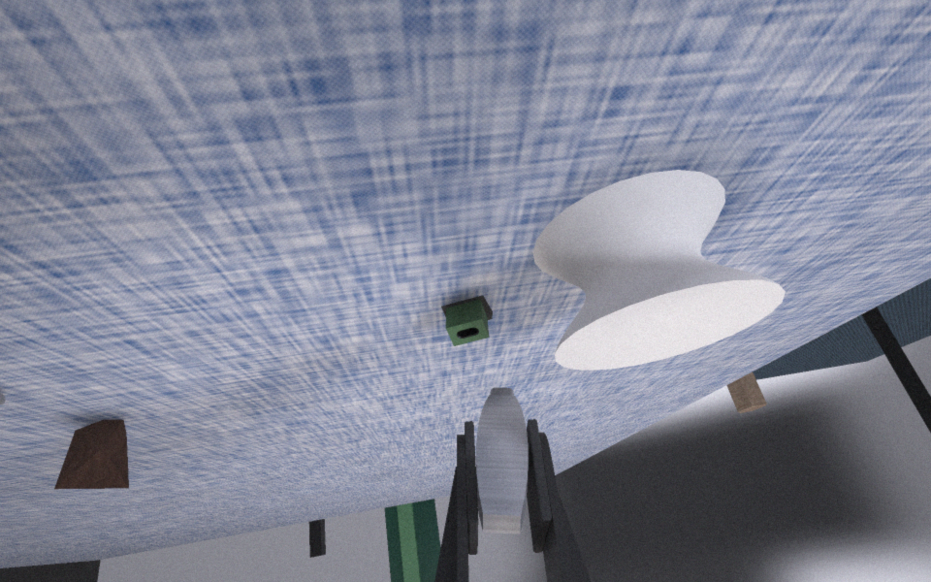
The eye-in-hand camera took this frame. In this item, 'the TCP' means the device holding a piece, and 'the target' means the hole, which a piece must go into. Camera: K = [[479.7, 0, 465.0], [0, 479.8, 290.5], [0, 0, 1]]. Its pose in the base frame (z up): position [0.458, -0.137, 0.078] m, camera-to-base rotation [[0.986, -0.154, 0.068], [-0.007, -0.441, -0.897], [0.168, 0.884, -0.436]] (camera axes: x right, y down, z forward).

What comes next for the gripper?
Tilt the piece's rear end 4° right and 19° to the far side, pivoting on its tip. Twist it 17° counterclockwise, as seen from its rear end. Move the piece 10.2 mm left. Then slide it straight in.
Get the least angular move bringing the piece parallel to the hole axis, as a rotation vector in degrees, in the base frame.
[19, 5, 0]
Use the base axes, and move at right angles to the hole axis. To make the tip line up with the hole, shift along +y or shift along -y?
-y
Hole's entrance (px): (467, 333)
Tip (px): (502, 391)
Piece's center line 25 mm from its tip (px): (501, 437)
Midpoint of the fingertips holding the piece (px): (499, 440)
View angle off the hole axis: 41°
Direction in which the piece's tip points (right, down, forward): [0.07, -0.30, 0.95]
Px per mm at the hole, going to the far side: 2.0
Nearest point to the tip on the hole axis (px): (470, 394)
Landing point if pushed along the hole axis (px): (494, 329)
